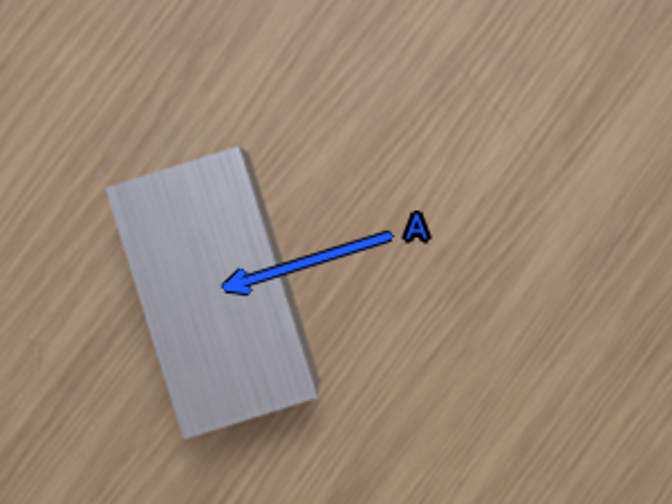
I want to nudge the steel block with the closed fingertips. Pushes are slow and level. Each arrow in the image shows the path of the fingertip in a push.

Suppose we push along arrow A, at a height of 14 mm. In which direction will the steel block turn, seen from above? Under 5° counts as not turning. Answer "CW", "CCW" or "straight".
straight
